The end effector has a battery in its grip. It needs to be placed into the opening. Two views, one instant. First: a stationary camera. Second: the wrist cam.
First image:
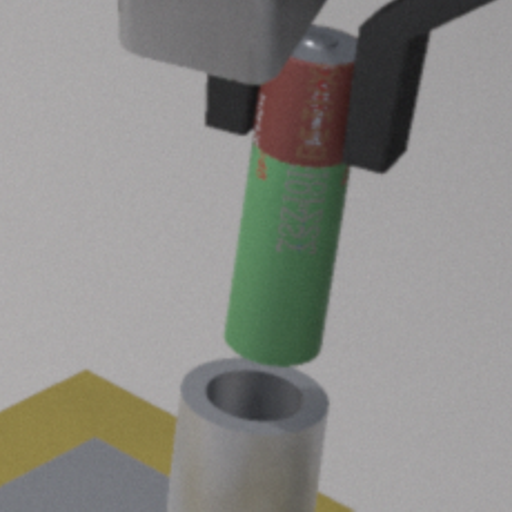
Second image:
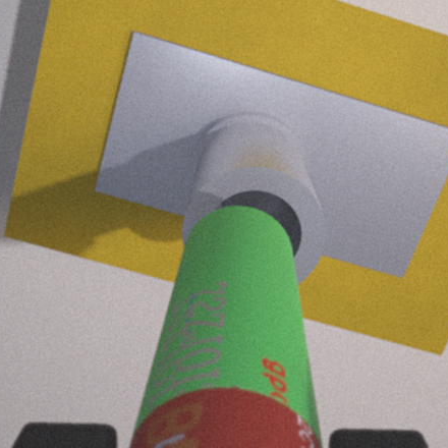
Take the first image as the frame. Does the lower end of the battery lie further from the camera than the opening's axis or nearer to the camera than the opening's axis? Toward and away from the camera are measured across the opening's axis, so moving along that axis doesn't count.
nearer

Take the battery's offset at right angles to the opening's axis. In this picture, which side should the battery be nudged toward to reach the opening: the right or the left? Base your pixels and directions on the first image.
It should be nudged toward the left.

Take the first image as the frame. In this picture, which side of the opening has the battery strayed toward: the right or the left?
It has strayed toward the right.

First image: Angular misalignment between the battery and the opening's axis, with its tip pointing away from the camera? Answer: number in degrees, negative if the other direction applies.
0

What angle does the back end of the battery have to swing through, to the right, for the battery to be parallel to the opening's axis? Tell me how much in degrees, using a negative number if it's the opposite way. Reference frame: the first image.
-1

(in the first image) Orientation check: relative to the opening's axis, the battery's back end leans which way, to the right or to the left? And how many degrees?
right, 1°

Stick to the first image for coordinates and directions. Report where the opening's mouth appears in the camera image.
(254, 395)

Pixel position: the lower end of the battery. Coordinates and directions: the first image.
(272, 342)

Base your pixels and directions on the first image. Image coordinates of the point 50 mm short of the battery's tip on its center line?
(304, 132)

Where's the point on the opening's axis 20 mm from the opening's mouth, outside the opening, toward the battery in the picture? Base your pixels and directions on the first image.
(264, 314)

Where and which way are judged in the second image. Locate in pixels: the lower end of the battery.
(238, 255)

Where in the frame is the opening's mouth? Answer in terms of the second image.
(253, 235)

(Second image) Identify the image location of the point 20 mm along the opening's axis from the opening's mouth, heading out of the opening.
(257, 282)

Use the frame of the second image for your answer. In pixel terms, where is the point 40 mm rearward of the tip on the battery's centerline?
(228, 416)

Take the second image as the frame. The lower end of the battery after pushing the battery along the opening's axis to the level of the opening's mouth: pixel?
(238, 221)

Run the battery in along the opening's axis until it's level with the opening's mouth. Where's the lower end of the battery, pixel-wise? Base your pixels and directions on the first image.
(264, 406)
